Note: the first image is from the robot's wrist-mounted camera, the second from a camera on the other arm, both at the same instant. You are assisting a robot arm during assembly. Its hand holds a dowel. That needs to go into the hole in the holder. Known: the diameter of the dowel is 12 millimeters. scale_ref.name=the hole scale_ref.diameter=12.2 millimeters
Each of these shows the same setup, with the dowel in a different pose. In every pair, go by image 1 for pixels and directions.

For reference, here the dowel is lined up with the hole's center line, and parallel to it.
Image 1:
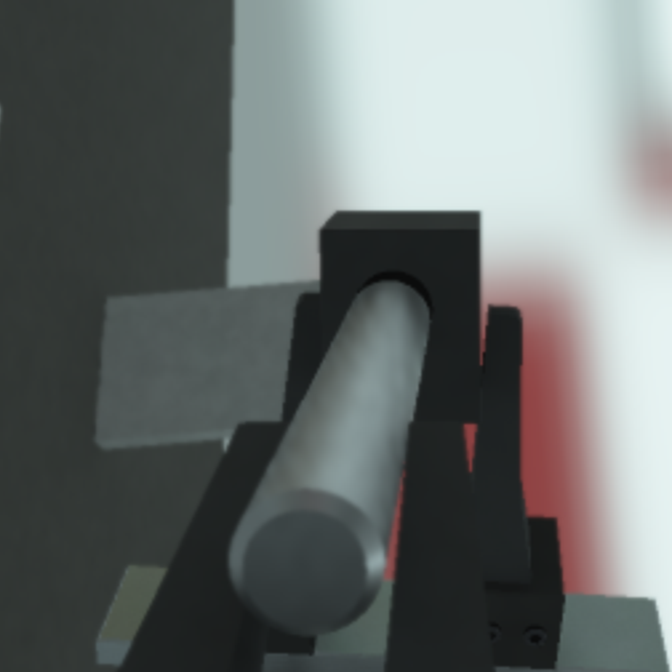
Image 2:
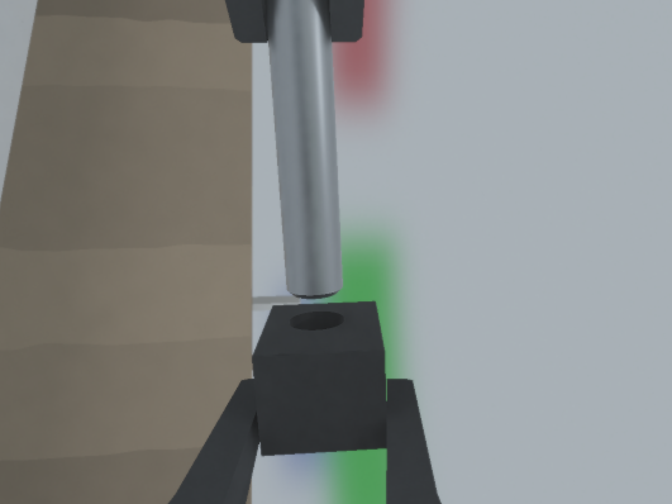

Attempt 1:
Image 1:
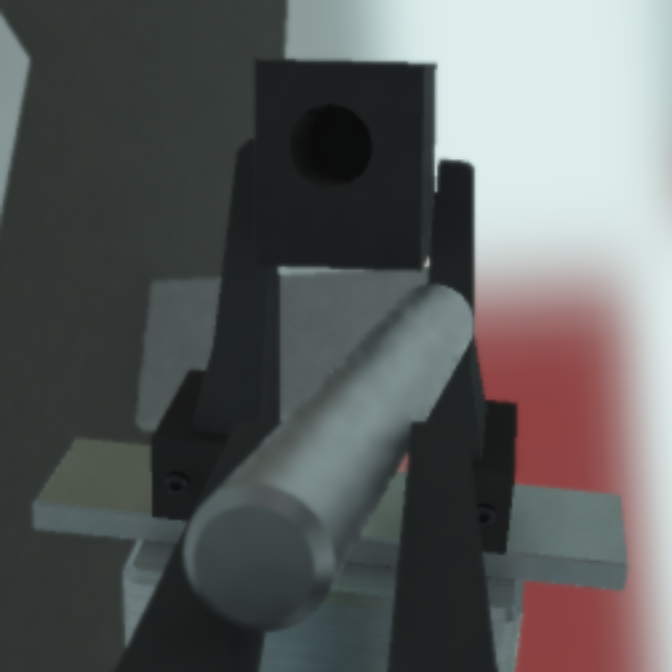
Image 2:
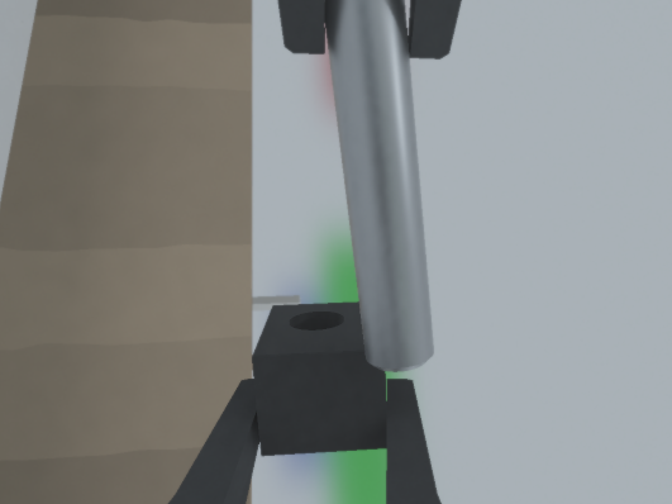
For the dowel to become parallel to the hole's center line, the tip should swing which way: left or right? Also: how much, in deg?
5° left
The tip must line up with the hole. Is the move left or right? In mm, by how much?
15.2 mm left
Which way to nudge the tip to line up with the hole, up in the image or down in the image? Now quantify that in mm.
25.8 mm up

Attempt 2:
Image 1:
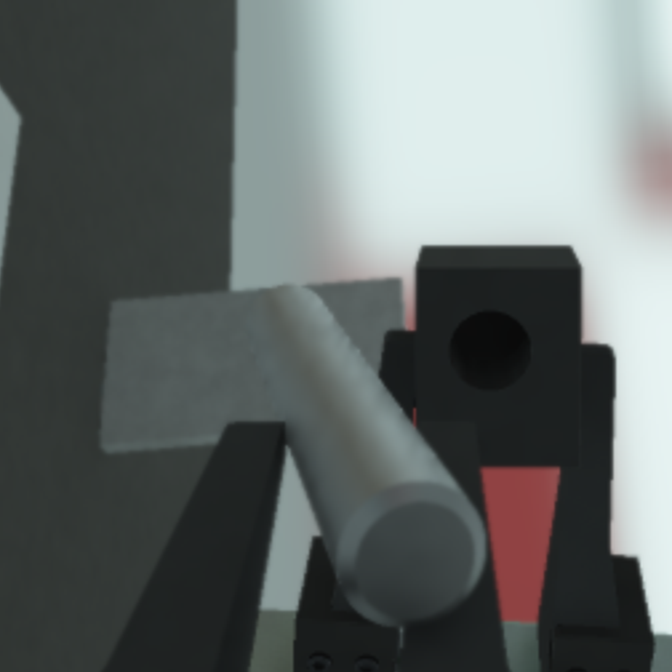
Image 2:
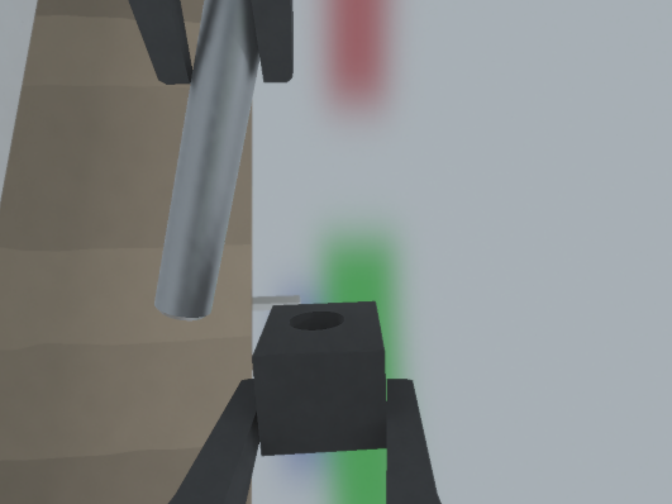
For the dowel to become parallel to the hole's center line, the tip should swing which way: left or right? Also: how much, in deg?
16° right
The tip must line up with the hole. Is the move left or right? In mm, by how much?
29.7 mm right
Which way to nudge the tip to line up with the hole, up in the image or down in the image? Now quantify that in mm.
4.7 mm down
